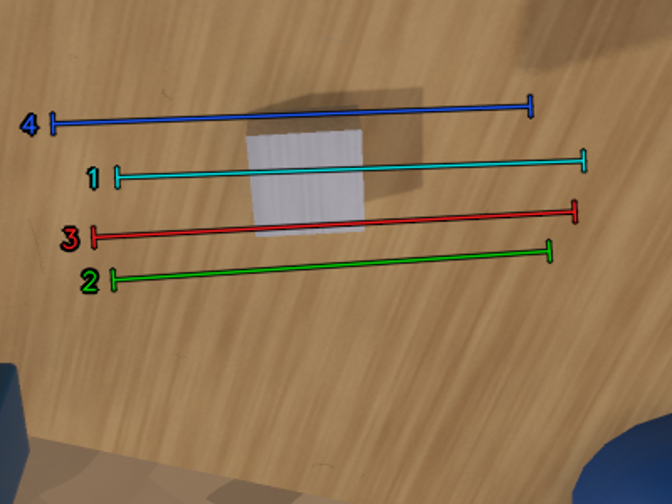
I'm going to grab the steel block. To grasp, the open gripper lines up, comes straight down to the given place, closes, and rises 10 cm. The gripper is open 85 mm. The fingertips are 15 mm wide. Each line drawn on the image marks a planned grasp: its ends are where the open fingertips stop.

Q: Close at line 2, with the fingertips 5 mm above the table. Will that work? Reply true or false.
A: false
